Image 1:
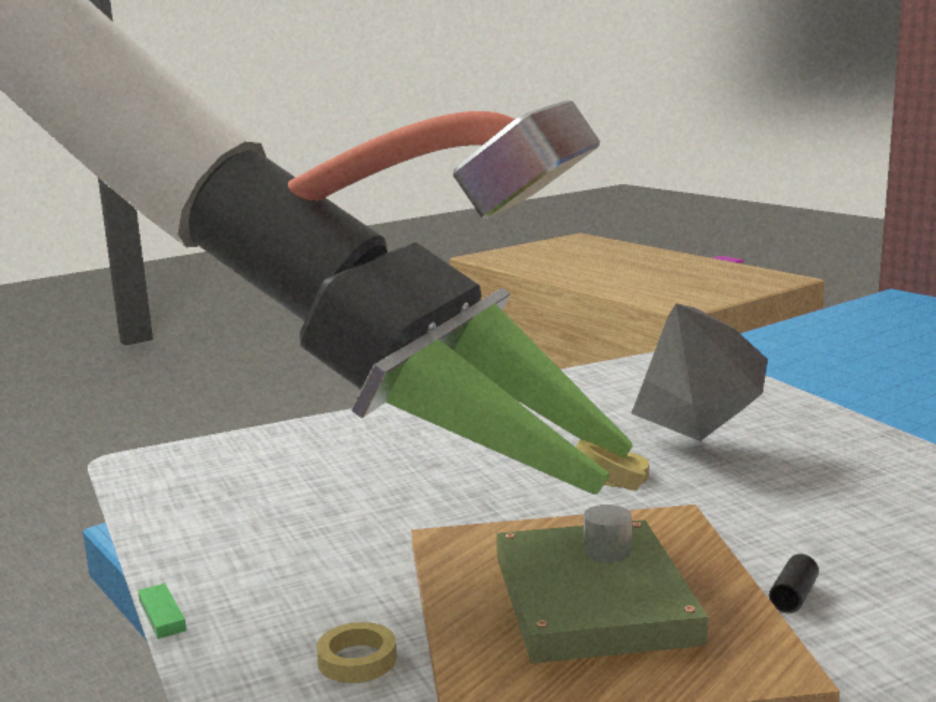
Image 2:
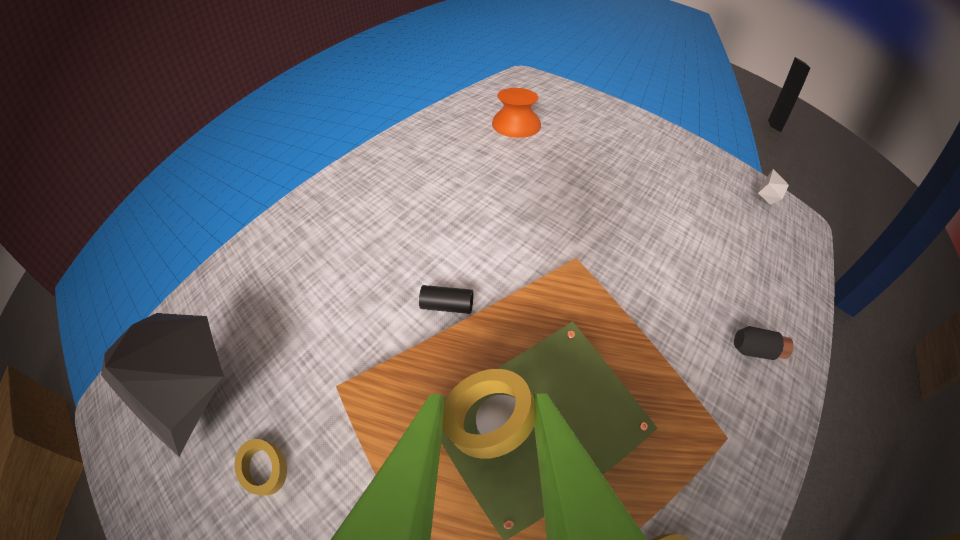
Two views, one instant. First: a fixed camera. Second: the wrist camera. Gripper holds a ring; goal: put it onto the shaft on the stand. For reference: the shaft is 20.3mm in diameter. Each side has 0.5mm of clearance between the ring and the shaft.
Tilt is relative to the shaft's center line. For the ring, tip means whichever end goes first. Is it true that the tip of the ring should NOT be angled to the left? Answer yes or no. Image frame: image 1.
yes

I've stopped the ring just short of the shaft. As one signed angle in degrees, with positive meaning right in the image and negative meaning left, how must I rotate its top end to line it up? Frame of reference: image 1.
-25.3°

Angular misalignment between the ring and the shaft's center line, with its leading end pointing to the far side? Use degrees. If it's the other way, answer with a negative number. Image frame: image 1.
-14.5

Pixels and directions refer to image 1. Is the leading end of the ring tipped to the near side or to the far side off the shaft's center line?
Near side

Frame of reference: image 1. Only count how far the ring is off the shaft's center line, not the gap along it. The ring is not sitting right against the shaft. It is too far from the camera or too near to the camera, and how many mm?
Too far from the camera, by 4.5 mm.

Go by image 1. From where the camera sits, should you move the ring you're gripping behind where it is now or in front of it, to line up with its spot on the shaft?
In front
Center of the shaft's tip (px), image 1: (607, 514)
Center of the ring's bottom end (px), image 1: (604, 473)
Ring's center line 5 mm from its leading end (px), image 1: (609, 463)
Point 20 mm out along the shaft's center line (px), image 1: (607, 471)
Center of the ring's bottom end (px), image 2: (492, 418)
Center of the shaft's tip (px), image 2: (501, 419)
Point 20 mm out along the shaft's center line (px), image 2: (503, 408)
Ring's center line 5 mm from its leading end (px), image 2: (487, 410)
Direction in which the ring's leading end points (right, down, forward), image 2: [0.36, 0.78, 0.51]
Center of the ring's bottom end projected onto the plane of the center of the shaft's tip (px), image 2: (492, 426)
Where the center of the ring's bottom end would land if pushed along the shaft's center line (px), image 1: (603, 510)

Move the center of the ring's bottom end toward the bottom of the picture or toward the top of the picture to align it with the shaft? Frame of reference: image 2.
Up
